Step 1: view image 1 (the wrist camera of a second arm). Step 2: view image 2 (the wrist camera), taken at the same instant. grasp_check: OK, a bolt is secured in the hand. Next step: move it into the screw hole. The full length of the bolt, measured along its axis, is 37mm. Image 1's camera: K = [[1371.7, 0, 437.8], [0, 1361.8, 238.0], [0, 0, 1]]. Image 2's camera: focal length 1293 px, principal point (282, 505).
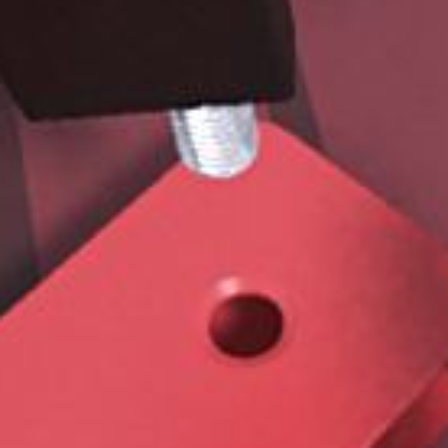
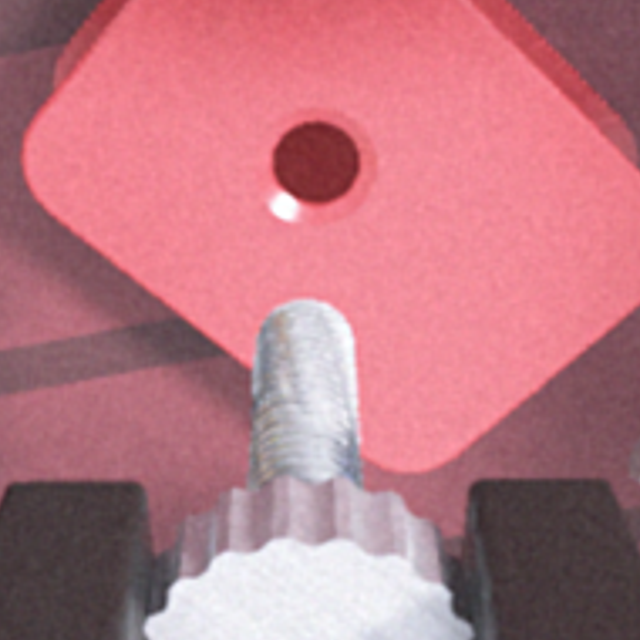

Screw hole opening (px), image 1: (245, 321)
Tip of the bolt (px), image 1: (218, 146)
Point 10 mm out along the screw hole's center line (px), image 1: (238, 281)
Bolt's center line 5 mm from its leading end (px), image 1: (213, 117)
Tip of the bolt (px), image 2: (303, 341)
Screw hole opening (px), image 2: (315, 167)
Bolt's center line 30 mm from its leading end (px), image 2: (306, 586)
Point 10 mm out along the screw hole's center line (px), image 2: (316, 209)
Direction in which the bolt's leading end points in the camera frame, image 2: [0.01, -0.60, 0.80]
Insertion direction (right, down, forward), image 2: [0.01, -0.60, 0.80]
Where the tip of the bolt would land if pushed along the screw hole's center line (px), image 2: (302, 168)
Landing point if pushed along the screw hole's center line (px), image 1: (245, 311)
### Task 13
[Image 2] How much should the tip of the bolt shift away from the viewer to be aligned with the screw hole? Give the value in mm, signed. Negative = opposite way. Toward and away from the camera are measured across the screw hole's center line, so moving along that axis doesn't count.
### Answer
0.0
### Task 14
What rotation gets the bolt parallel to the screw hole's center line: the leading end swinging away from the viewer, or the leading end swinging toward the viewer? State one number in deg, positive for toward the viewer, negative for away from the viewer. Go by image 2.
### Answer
0
